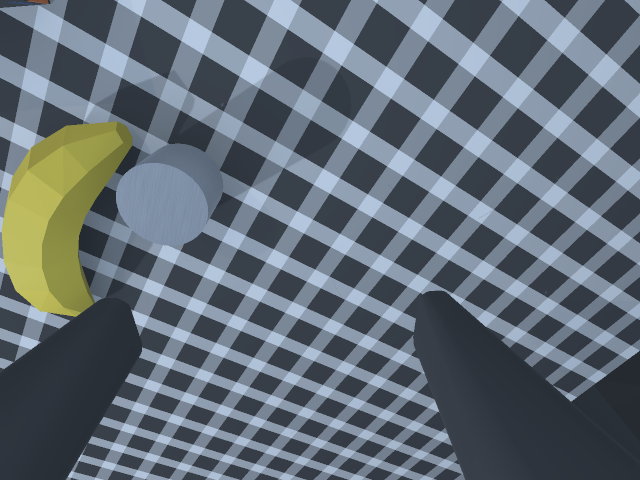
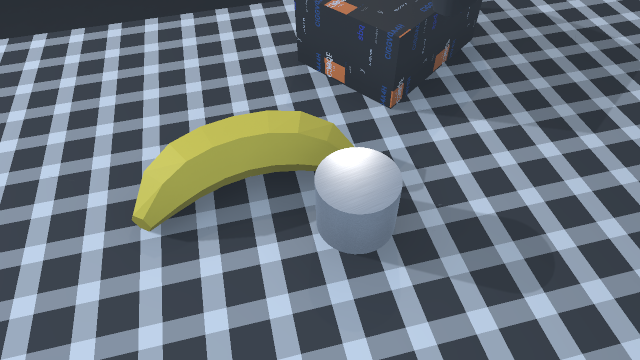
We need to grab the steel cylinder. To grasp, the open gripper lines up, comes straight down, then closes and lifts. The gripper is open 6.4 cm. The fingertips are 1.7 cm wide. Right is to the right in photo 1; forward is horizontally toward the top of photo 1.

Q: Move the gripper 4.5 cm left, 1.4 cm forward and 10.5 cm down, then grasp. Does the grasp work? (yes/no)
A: no
